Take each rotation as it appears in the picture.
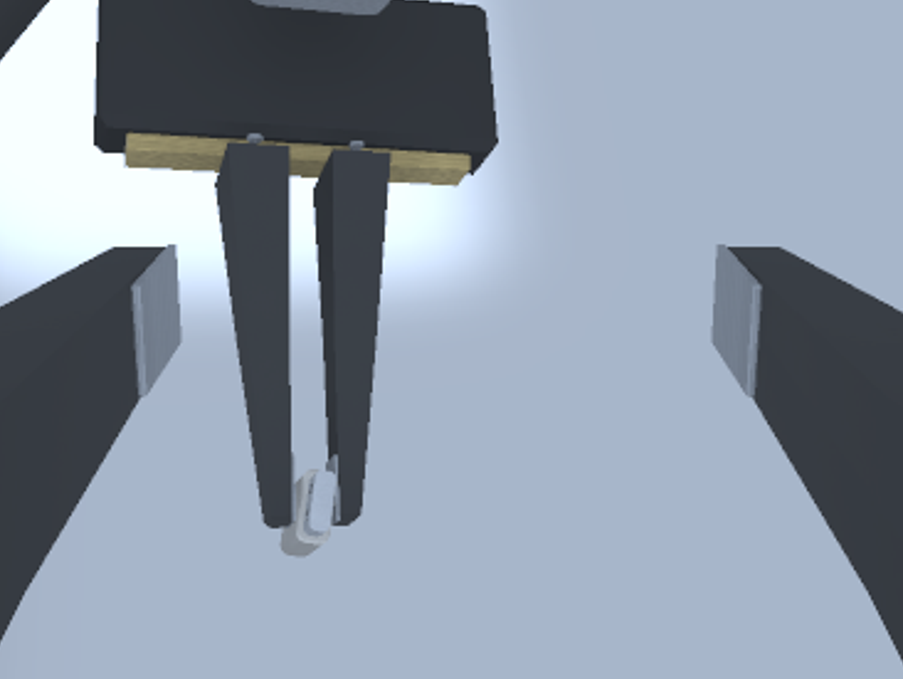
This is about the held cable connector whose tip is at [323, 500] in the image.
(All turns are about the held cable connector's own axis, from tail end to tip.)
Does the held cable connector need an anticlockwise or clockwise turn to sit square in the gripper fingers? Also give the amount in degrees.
9 degrees anticlockwise
